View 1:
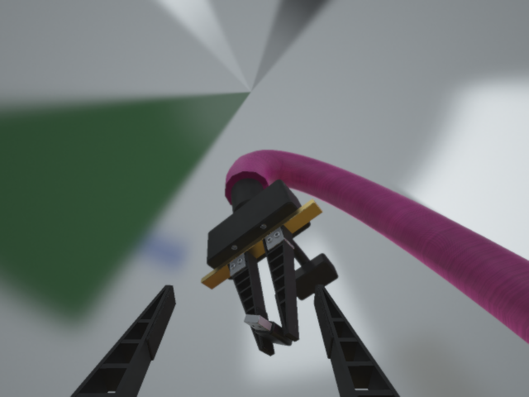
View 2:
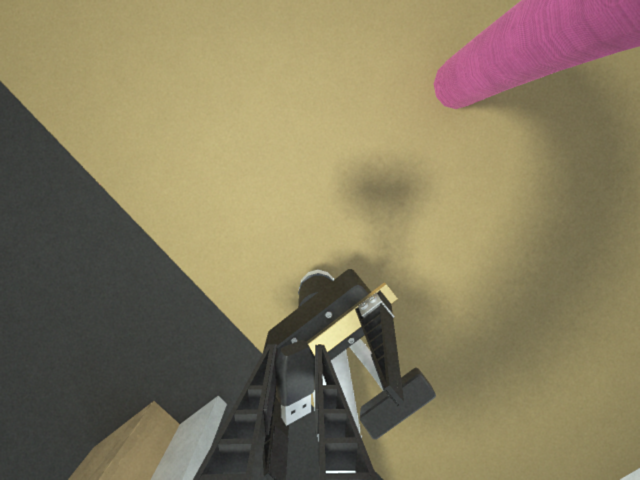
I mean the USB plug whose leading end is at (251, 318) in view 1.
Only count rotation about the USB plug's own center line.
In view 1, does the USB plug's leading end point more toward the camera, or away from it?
toward
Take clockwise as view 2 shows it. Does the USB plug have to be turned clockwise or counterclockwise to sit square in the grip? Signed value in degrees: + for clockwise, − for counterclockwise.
+31.9
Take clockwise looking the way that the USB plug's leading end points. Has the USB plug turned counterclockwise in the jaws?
yes
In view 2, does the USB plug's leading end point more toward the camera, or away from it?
away
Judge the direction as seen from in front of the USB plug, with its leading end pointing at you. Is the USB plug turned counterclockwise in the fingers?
no
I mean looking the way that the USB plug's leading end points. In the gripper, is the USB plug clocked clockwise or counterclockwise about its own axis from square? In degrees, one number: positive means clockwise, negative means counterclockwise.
-31.9
